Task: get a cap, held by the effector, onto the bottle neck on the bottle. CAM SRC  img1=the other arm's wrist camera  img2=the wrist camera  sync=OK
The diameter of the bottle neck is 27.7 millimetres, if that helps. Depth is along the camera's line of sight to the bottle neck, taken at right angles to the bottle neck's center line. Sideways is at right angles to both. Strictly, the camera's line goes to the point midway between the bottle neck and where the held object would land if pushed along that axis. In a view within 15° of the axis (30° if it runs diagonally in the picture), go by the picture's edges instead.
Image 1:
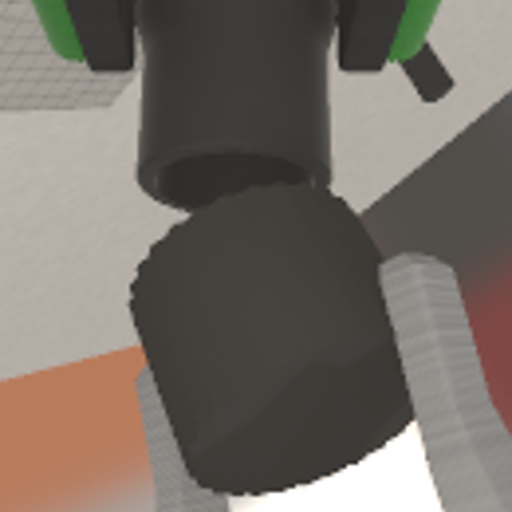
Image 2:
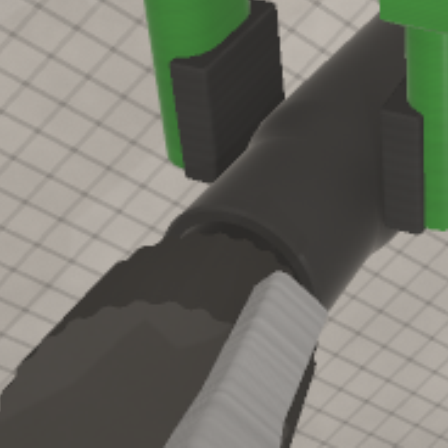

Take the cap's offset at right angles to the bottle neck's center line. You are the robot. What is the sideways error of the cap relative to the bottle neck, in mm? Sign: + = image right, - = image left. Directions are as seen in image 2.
+1.7 mm

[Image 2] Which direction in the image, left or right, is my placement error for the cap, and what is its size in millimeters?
Right, 1.7 mm

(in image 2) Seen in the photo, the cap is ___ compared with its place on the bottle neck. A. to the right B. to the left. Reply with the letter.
A

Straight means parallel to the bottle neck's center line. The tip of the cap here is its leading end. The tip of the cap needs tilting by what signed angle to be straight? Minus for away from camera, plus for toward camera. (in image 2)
+30°

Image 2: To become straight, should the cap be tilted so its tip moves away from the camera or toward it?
It should be tilted so its tip moves toward the camera.

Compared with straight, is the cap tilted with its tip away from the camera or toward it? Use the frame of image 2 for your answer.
It's tilted with its tip away from the camera.

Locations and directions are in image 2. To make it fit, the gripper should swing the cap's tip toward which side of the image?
Right

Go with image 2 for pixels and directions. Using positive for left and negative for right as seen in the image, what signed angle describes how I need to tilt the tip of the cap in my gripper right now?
-5°
